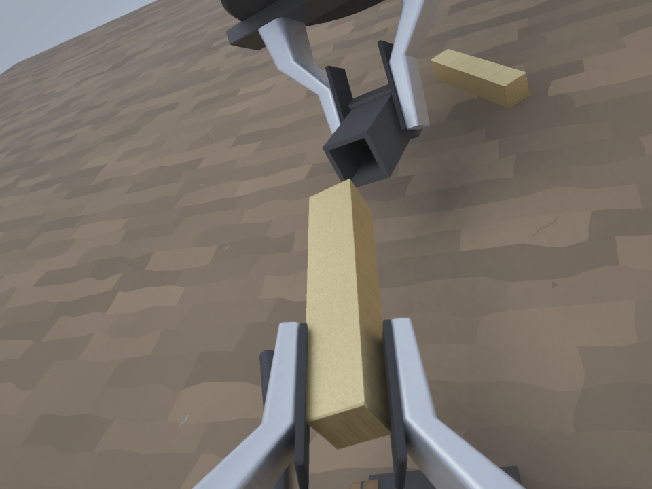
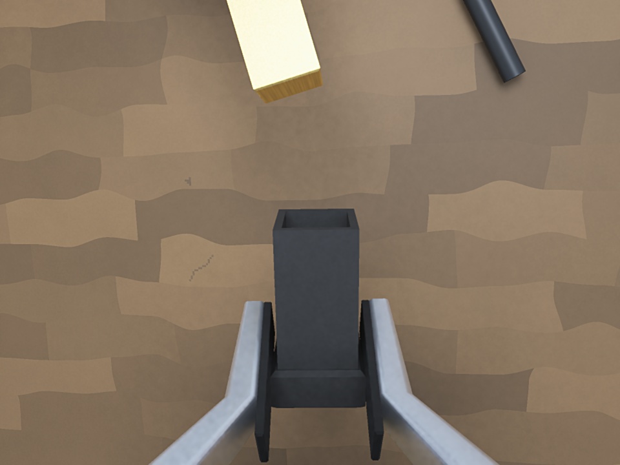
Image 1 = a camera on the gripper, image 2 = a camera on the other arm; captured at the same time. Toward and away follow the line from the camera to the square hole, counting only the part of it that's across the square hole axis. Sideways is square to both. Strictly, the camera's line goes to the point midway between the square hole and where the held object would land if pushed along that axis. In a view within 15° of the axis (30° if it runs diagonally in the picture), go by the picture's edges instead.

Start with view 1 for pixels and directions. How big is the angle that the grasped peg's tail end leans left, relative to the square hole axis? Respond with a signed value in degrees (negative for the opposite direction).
-20.6

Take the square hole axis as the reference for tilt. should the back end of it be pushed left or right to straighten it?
left

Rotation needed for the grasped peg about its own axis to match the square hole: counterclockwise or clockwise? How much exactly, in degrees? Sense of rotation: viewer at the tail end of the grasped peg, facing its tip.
Counterclockwise, 1.0°

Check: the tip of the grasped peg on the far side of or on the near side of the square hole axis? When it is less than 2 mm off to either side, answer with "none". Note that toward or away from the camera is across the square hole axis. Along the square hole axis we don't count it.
Near side

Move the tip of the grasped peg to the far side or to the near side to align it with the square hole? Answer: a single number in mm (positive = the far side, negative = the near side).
3.6

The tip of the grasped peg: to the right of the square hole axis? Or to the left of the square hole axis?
Right

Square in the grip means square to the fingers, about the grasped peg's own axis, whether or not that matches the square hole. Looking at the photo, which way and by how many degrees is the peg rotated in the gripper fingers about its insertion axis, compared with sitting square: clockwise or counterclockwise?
counterclockwise, 27.0°

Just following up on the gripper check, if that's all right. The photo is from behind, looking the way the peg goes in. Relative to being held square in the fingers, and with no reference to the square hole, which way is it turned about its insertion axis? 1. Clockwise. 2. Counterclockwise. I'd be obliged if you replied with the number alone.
2
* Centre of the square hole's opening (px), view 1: (355, 162)
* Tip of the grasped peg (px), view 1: (340, 203)
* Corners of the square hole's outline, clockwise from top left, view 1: (328, 150), (364, 137), (383, 174), (347, 185)
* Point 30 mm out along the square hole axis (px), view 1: (321, 214)
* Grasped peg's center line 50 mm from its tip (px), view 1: (346, 353)
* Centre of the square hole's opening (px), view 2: (316, 218)
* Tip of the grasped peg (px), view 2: (290, 88)
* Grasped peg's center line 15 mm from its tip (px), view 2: (268, 11)
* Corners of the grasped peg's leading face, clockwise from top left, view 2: (254, 91), (320, 69), (323, 85), (265, 104)
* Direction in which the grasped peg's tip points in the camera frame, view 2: [0.29, 0.96, 0.03]
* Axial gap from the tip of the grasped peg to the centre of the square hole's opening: 25.8 mm
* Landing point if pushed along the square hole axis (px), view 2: (294, 218)
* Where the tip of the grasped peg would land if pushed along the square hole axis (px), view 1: (368, 158)
